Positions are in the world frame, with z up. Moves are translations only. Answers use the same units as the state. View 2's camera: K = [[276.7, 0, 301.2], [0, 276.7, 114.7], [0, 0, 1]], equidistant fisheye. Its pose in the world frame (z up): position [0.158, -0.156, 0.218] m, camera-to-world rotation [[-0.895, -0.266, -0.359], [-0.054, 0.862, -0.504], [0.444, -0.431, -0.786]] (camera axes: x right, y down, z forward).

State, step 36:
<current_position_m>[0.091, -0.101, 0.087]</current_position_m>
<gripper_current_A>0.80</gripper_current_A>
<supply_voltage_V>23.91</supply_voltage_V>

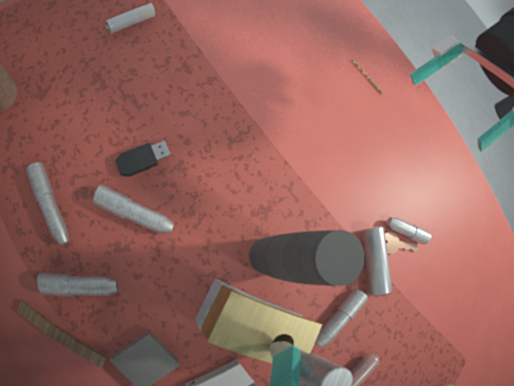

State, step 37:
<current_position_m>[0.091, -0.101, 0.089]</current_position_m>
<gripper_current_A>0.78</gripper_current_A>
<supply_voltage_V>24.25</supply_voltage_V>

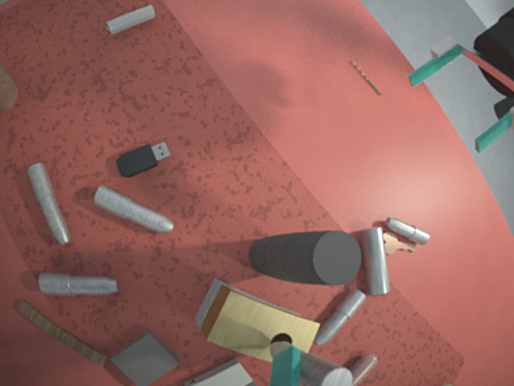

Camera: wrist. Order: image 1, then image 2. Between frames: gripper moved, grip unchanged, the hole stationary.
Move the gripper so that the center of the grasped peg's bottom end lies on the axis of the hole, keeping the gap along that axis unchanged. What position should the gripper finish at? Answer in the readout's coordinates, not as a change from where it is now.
[0.085, -0.102, 0.089]

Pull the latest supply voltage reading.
24.25 V
